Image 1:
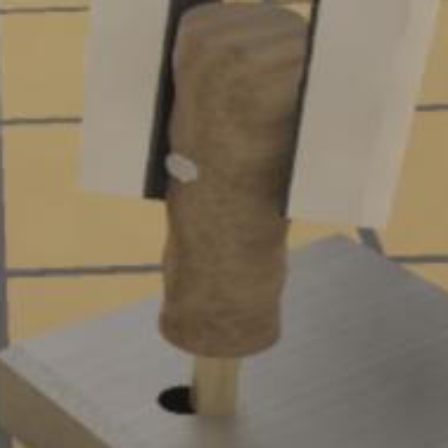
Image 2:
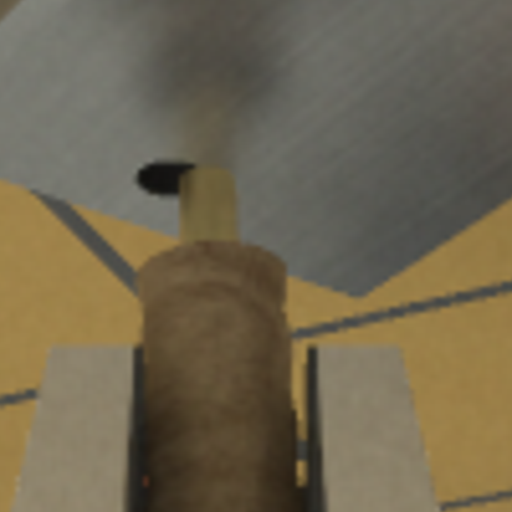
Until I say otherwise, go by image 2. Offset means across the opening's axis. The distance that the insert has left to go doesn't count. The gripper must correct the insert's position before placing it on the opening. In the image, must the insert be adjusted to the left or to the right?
To the left

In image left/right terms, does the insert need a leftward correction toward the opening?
Yes

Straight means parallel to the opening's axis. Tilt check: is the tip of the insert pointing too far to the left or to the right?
left
